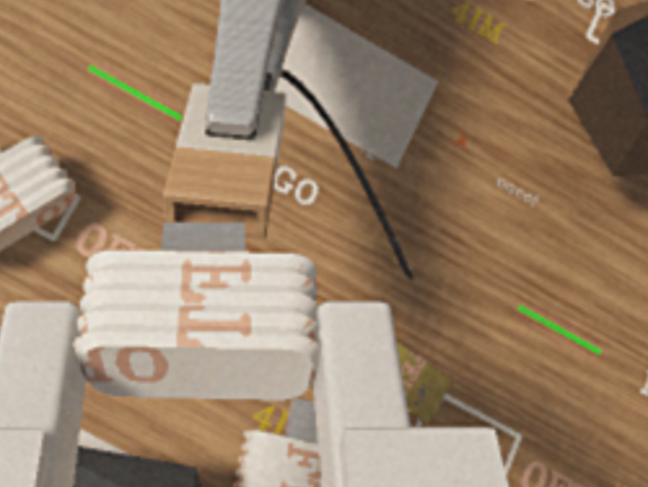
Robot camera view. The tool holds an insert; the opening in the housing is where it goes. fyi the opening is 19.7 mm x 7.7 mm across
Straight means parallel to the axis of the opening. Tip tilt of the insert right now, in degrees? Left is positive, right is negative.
+7°
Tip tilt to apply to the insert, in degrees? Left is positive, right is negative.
-7°
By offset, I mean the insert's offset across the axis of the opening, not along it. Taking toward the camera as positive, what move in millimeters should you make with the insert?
-8 mm
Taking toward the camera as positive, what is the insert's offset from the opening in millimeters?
8 mm
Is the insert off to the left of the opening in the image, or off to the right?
It's off to the left.
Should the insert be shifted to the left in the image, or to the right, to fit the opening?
It should be shifted to the right.
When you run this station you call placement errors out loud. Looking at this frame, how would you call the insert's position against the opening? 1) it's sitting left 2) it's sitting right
1
